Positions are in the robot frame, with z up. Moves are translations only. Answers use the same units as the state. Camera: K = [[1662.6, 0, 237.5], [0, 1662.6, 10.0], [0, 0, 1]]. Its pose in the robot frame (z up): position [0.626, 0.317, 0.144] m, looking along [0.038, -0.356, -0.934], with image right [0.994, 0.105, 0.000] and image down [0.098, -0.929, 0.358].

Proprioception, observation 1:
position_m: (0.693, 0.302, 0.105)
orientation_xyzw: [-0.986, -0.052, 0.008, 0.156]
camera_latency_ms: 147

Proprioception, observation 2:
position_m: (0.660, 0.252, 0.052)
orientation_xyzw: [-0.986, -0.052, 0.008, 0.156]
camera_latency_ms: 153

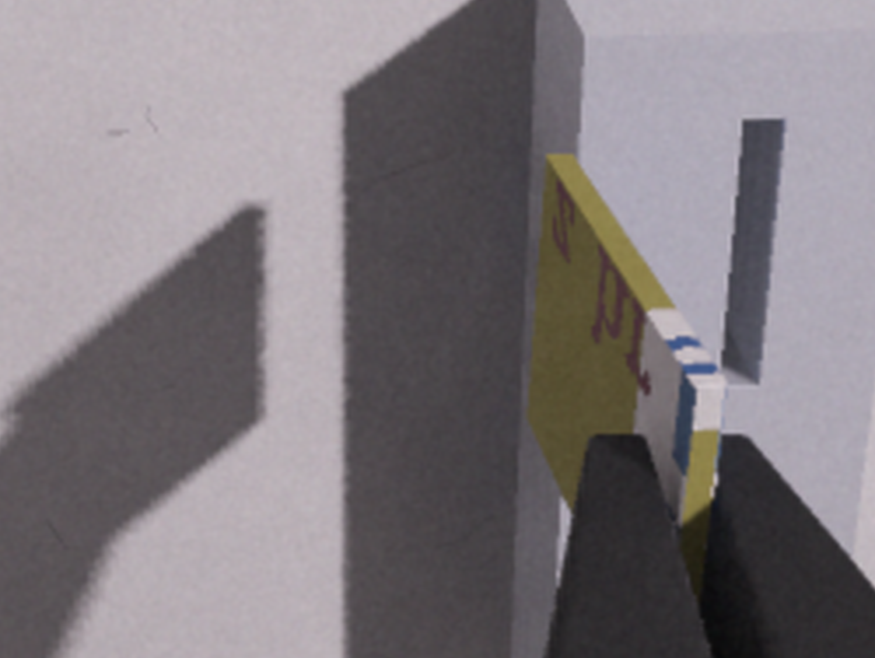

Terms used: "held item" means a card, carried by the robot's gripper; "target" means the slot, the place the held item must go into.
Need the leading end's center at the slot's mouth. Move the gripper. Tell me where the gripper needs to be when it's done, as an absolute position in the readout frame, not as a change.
(0.678, 0.253, 0.046)
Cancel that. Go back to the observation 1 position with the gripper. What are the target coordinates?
(0.693, 0.302, 0.105)
